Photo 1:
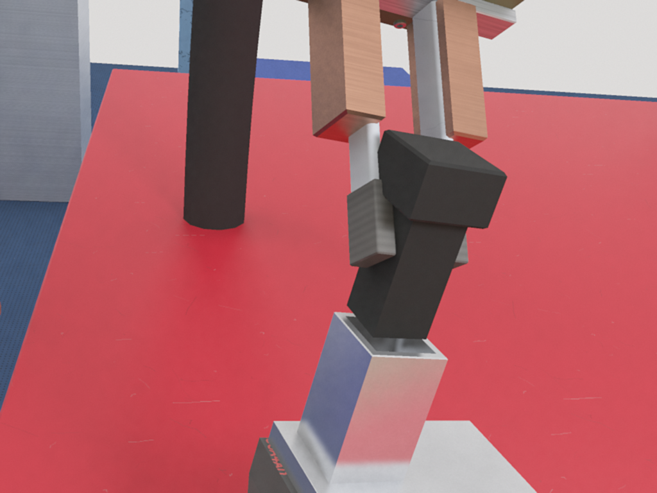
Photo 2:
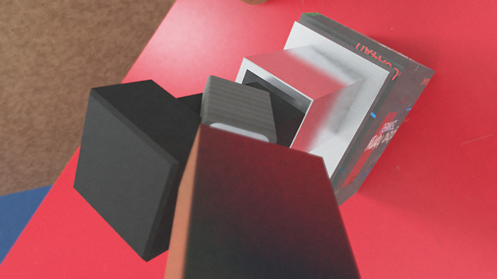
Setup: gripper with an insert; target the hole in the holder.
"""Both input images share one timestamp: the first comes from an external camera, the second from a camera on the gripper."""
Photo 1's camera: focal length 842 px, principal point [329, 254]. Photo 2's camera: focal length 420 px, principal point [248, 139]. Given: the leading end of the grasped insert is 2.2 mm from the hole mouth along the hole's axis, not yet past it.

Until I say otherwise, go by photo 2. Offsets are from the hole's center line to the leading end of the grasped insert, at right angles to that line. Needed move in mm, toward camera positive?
-3.0 mm
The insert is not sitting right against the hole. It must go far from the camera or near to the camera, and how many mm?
Far from the camera, by 3.0 mm.
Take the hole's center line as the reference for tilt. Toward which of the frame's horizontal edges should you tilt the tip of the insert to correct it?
Toward the top edge
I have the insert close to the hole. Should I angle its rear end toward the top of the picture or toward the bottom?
Bottom
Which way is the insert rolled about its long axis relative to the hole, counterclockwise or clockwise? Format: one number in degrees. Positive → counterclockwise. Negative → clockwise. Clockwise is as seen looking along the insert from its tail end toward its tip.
0
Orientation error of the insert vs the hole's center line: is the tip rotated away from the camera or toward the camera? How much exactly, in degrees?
Toward, 1°
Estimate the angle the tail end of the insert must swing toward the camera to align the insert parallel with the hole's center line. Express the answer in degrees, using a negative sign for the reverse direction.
1
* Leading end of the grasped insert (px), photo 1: [385, 322]
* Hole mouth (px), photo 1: [390, 334]
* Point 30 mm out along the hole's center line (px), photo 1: [417, 255]
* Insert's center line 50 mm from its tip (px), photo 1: [431, 189]
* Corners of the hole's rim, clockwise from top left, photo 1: [345, 316], [402, 319], [436, 353], [376, 351]
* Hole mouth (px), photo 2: [261, 114]
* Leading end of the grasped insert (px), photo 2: [268, 123]
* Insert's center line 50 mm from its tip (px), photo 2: [160, 161]
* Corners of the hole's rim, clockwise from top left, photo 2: [246, 68], [302, 103], [275, 159], [226, 124]
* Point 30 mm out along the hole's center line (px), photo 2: [207, 136]
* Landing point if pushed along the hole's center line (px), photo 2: [272, 122]
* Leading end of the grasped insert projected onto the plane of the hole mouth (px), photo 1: [384, 327]
